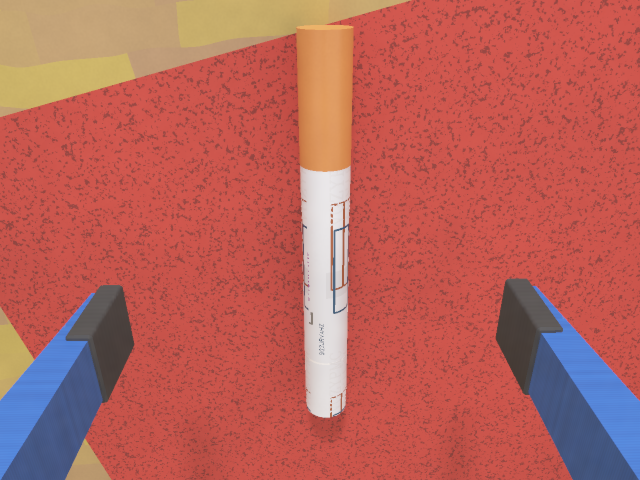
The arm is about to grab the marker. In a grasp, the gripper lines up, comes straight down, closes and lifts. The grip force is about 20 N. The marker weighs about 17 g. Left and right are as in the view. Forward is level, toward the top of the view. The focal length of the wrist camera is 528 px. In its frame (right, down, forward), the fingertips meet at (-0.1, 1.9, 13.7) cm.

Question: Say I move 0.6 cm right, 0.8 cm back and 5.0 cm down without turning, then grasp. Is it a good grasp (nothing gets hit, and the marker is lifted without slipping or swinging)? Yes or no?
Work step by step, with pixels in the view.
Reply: Open fingertips: (194, 252) and (467, 247)
Their height above the table: 0.4 cm
Way in: clear.
The fingers overlap it by 1.2 cm from their tips.
Width at the pads: 1.5 cm
Once gripped, the pads press on it head-on.
Weight: about 17 g
Center of mass: (325, 246), 0.3 cm horizontally from the middle of where it's gripped
The pads can hold that.
Answer: Yes
